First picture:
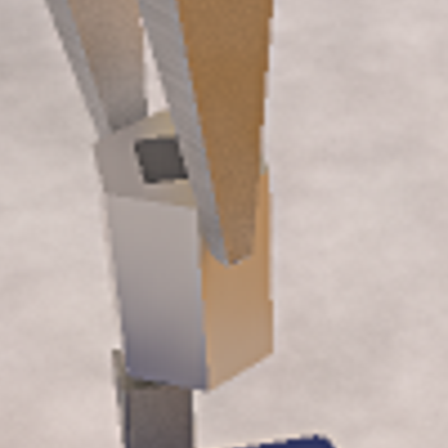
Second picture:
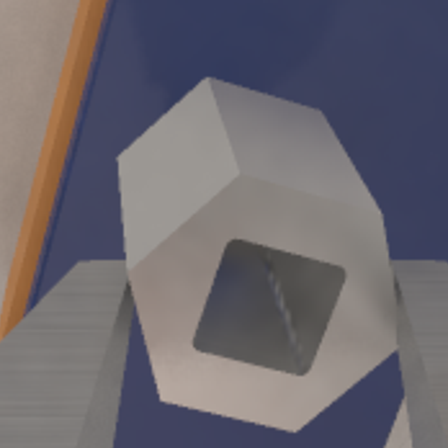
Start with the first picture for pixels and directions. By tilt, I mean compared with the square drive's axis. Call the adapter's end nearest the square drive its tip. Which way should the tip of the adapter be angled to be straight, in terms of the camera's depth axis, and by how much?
Toward the camera, 2°
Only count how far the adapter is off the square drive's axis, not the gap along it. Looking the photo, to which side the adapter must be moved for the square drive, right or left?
Left
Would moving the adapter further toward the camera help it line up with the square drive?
Yes
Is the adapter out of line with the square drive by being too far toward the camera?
No
